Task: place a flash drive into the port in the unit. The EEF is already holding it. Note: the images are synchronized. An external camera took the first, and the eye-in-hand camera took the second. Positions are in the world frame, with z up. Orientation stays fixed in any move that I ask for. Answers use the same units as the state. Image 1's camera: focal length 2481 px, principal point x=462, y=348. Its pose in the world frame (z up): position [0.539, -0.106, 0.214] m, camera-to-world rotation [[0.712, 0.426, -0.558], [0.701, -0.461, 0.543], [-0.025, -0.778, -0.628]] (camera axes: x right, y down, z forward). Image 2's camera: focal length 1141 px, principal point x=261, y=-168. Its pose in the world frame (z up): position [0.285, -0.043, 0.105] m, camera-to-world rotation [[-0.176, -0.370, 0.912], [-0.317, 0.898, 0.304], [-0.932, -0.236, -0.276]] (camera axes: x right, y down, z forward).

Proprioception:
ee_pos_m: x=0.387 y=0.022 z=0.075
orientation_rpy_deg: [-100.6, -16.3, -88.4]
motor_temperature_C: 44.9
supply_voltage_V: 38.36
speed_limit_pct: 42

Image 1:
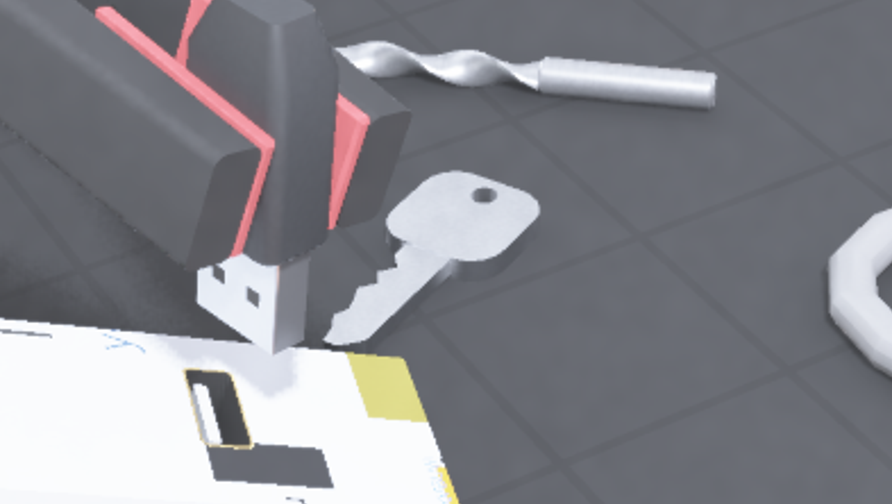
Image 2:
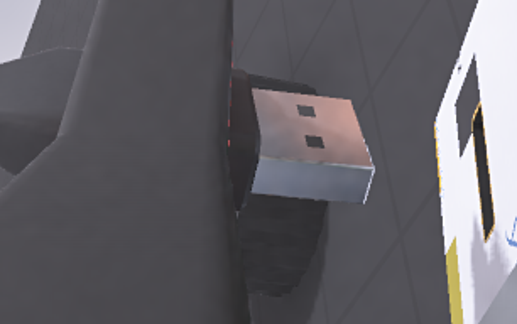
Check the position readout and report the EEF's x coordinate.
0.387
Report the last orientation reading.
[-100.6, -16.3, -88.4]
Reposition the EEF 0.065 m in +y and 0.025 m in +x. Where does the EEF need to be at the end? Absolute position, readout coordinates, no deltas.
x=0.412 y=0.087 z=0.075
